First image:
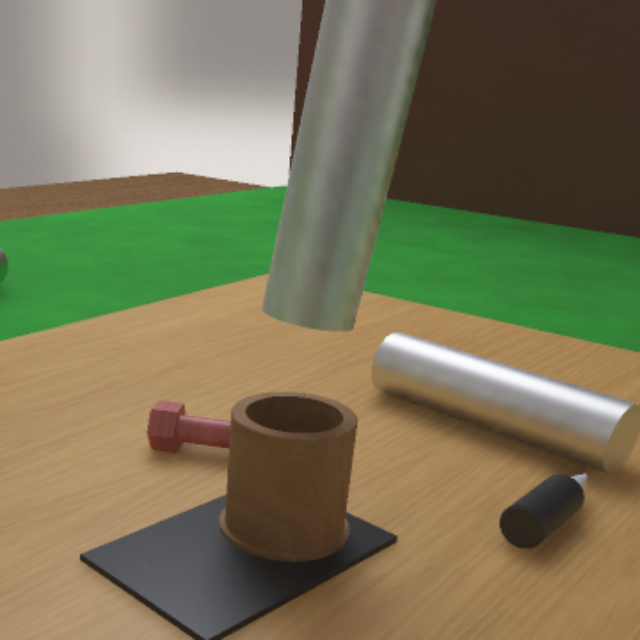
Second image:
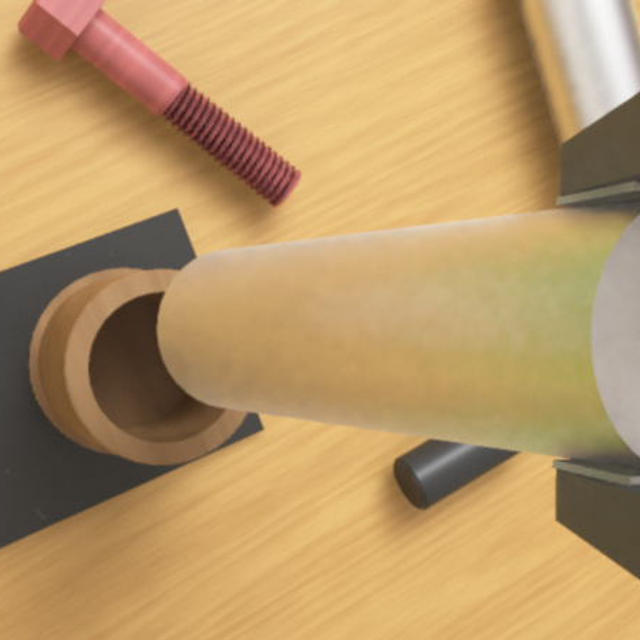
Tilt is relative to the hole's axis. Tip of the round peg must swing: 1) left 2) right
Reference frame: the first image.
2
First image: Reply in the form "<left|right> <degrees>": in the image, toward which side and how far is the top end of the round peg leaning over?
right 8
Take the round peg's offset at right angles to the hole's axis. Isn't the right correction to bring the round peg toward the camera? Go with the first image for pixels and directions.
Yes
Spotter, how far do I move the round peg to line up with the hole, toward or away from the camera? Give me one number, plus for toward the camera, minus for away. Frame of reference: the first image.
+10.3 mm
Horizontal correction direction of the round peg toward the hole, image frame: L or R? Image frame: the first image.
L
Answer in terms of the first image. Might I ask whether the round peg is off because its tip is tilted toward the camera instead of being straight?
Yes
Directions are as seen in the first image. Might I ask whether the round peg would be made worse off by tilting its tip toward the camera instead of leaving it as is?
Yes
